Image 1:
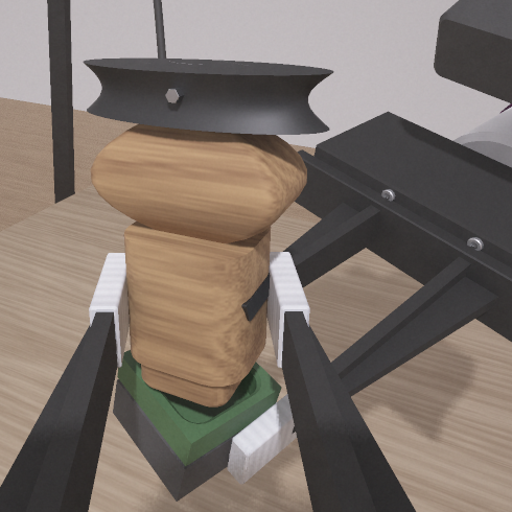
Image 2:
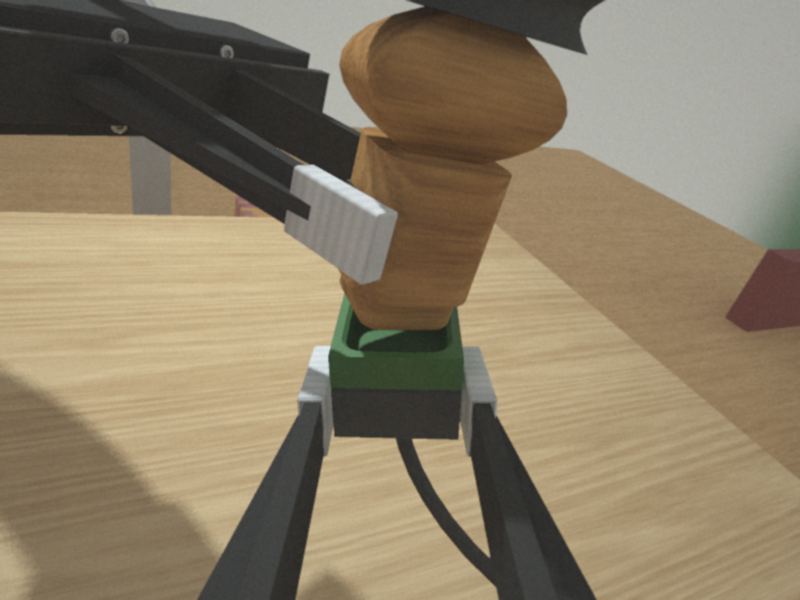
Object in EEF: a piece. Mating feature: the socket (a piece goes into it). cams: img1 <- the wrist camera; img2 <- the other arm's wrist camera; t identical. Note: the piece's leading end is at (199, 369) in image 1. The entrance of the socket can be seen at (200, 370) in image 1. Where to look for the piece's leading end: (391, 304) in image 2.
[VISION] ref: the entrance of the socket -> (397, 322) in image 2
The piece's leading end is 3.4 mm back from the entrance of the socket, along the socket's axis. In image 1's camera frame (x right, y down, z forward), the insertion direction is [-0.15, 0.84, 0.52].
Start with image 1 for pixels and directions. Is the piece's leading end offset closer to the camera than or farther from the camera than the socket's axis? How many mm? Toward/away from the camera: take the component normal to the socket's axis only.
closer, 2.9 mm
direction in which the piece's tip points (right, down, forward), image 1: [0.01, 0.94, 0.35]
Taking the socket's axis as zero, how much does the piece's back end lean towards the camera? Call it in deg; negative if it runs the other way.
-9
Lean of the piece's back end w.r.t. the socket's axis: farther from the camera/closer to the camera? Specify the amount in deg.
farther, 9°
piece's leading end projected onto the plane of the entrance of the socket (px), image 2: (391, 316)
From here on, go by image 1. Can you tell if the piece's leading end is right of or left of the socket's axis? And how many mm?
left, 0.4 mm
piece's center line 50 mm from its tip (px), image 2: (455, 86)
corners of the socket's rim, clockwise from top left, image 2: (354, 298), (444, 299), (449, 350), (343, 348)
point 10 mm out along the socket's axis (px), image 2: (397, 284)
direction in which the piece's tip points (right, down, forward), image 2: [-0.25, 0.85, 0.47]
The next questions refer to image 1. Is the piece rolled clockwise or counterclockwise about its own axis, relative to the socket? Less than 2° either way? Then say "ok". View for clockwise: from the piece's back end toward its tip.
counterclockwise
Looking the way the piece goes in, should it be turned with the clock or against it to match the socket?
With it
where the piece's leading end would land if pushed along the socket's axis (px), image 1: (196, 379)
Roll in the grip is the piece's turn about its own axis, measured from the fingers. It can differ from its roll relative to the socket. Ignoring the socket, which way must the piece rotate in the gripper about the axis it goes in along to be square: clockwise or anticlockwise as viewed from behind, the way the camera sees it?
anticlockwise
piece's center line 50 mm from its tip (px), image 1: (197, 172)
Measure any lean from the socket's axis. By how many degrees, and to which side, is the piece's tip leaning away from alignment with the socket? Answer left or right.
12 degrees, right
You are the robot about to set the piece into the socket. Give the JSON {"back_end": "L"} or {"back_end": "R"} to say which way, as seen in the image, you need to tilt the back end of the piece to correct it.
{"back_end": "R"}
